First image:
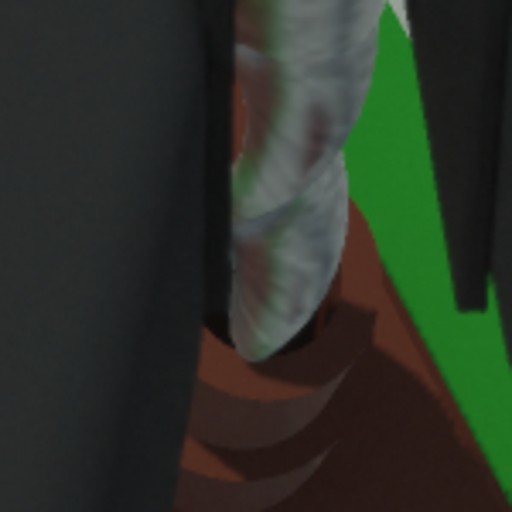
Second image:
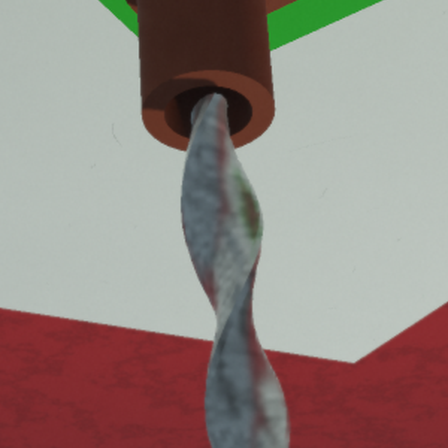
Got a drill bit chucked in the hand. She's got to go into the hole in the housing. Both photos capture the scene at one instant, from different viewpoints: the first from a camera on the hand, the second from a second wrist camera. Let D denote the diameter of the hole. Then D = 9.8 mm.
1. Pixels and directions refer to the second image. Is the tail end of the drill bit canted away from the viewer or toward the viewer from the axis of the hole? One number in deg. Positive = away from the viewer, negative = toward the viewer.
9
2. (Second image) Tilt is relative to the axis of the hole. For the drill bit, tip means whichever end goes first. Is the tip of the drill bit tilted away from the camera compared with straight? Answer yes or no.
no
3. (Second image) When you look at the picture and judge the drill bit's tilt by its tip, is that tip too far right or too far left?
The tip is too far left.
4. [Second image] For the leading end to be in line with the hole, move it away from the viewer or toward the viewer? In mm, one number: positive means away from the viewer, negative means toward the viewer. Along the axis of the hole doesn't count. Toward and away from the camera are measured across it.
1.3
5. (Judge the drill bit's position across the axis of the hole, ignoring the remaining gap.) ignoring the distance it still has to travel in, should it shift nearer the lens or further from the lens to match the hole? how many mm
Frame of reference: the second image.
further from the lens, 1.3 mm
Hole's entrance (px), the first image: (263, 273)
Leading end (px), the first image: (263, 292)
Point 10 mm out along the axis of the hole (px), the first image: (279, 235)
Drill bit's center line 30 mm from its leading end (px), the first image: (287, 70)
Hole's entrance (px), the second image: (208, 114)
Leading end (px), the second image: (208, 113)
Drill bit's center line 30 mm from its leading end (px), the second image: (242, 380)
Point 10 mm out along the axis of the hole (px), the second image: (213, 193)
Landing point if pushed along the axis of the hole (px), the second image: (208, 107)
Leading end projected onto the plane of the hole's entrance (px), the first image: (262, 295)
